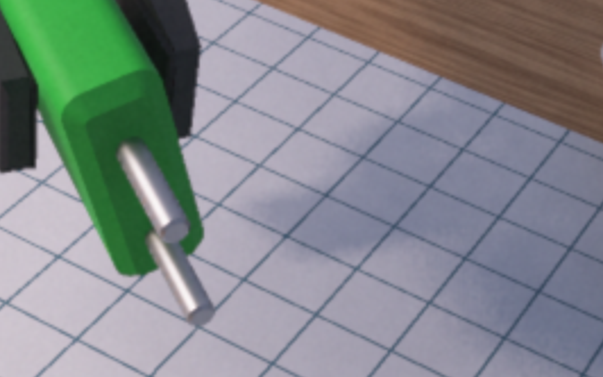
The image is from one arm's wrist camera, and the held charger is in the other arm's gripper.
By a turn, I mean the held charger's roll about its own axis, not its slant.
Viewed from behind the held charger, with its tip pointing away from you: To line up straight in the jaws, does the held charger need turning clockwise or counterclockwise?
Counterclockwise

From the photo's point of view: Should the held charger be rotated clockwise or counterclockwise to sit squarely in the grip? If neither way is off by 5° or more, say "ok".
Clockwise

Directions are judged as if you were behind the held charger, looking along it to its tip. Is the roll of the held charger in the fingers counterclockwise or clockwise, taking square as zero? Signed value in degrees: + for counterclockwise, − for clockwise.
-17

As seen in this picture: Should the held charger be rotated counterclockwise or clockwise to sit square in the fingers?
Clockwise
